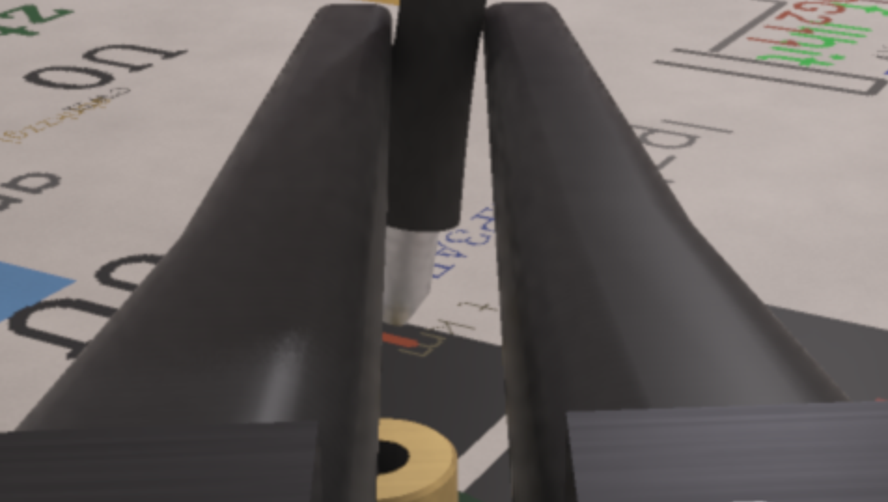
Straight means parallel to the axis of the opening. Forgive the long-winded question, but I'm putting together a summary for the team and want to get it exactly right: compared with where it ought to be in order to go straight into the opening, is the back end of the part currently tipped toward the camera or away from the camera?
Away
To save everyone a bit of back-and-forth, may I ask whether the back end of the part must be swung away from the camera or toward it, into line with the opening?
Toward
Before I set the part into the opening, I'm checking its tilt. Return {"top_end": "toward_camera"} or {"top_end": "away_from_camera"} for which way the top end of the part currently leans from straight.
{"top_end": "away_from_camera"}
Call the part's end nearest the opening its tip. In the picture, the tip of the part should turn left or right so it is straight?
right
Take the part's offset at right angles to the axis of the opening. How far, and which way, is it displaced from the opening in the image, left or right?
2 mm right
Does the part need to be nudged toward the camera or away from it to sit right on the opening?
Toward it
